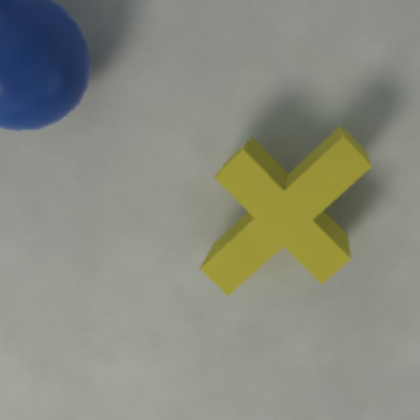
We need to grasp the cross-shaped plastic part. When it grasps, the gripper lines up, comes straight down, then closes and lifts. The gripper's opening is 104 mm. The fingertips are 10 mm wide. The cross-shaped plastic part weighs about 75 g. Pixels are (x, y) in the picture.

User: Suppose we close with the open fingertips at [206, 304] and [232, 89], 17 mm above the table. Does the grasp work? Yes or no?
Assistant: No
